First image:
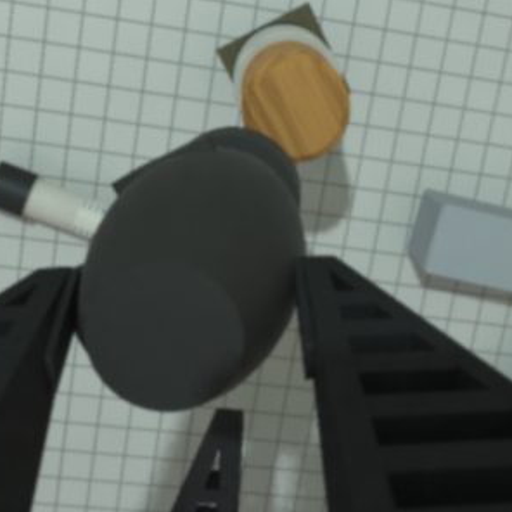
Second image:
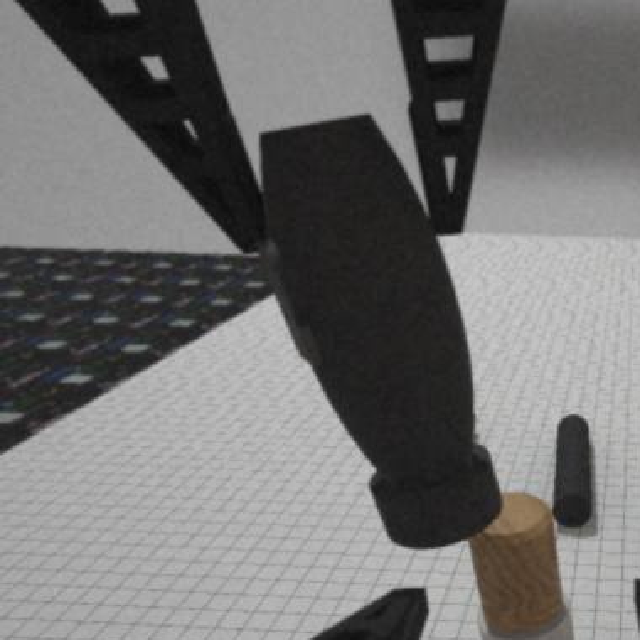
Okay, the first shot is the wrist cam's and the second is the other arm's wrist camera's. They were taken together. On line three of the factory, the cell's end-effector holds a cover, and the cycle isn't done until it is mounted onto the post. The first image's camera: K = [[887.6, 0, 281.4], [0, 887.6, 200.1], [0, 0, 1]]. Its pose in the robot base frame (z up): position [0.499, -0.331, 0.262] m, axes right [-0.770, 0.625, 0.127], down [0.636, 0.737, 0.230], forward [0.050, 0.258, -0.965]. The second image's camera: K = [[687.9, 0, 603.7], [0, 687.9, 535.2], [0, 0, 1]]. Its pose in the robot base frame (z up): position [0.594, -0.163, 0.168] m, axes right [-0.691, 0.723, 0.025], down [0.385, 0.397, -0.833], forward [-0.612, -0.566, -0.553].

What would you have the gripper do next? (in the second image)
Swing the cover's back end 5 degrees right and 4 degrees towards the camera, pivoting on its leading end. Shift the cover 16 mm right and 14 mm away from the camera. Then push it straight on.
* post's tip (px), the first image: (296, 111)
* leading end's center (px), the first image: (233, 193)
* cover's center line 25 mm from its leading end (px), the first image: (220, 221)
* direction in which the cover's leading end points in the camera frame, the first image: [0.05, -0.22, 0.98]
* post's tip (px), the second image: (507, 512)
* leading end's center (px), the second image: (445, 515)
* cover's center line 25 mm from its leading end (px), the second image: (415, 423)
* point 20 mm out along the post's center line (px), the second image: (497, 449)
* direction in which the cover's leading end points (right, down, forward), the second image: [0.15, 0.82, 0.55]
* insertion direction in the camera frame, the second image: [0.05, 0.80, 0.59]
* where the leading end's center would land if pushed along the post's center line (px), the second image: (454, 552)
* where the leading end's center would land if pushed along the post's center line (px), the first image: (234, 180)

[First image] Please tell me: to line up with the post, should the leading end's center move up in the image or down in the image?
up
